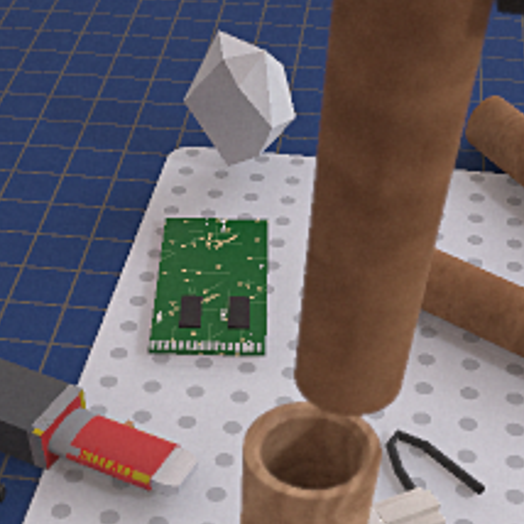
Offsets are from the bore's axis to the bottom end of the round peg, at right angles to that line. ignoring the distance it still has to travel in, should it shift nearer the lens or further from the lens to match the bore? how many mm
nearer the lens, 2.5 mm
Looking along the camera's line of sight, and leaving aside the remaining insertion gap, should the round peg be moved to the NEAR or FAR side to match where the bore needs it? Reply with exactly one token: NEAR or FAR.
NEAR
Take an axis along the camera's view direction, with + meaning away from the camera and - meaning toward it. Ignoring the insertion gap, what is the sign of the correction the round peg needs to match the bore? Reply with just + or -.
-
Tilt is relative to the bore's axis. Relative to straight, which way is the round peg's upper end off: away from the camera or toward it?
Its upper end is off toward the camera.
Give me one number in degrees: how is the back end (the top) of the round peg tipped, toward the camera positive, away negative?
+3.8°
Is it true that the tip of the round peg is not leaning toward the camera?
Yes
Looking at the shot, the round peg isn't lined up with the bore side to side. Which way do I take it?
Left
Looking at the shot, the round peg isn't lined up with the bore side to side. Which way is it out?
Right
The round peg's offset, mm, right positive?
4.1 mm
